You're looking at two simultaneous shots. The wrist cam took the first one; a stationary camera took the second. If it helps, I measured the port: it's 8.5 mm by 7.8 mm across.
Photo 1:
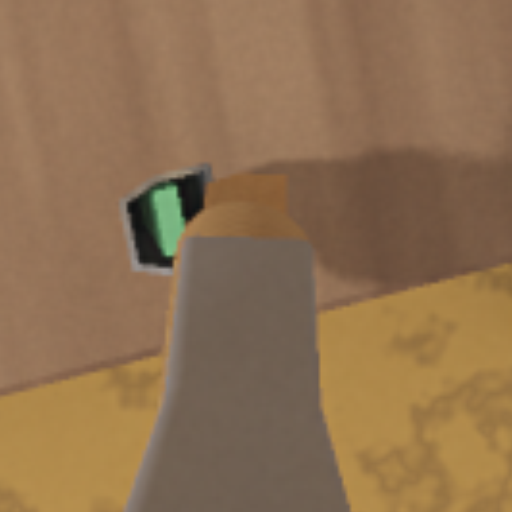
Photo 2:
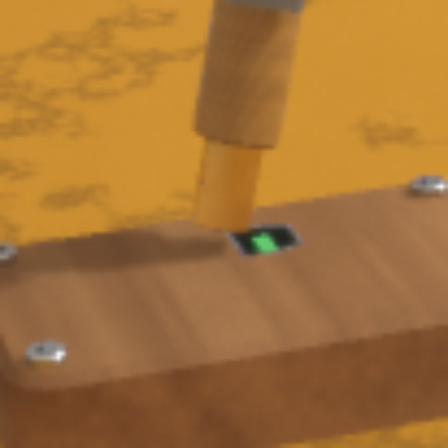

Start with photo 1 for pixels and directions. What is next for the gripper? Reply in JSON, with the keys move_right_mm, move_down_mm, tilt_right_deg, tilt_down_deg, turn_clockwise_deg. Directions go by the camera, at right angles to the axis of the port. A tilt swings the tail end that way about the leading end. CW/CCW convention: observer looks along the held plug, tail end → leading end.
{"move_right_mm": -6.1, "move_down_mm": 1.6, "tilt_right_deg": 14, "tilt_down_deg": -9, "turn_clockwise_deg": -12}
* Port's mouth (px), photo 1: (172, 223)
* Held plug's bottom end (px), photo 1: (245, 212)
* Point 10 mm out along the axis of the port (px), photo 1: (194, 254)
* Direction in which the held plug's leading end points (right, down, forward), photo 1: [0.04, -0.36, 0.93]
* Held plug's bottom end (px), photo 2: (220, 224)
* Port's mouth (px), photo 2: (265, 239)
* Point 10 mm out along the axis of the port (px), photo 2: (261, 170)
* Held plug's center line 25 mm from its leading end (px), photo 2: (252, 41)
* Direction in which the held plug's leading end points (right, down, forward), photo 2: [-0.15, 0.96, 0.23]
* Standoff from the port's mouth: 3.4 mm
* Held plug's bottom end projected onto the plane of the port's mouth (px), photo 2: (221, 247)
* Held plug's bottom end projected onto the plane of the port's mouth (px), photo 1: (236, 203)
